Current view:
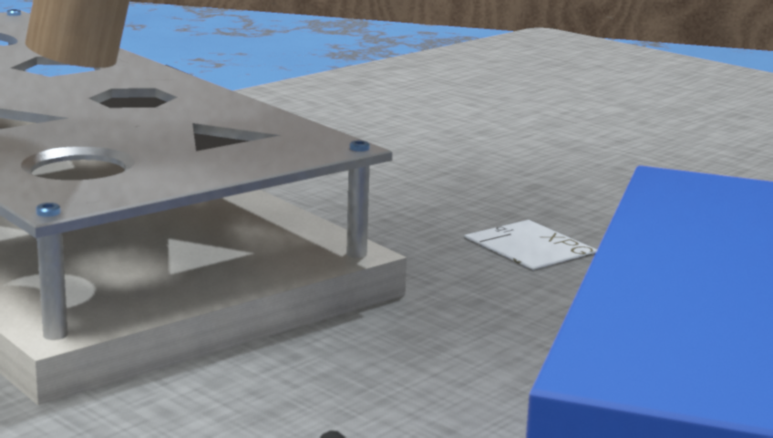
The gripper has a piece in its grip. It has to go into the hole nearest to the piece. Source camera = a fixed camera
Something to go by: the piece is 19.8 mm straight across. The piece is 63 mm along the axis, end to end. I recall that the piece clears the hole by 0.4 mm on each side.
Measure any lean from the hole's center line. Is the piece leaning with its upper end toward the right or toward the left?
Its upper end is leaning toward the right.
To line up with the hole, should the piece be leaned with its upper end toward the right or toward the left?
Its upper end should be leaned toward the left.
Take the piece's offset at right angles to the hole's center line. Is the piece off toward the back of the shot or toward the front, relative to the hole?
Toward the back
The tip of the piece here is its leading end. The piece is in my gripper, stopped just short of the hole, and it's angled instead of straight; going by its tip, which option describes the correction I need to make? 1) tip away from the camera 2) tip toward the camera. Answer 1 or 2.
2
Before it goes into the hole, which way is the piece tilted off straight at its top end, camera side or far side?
Camera side
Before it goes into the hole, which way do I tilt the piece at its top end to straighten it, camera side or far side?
Far side
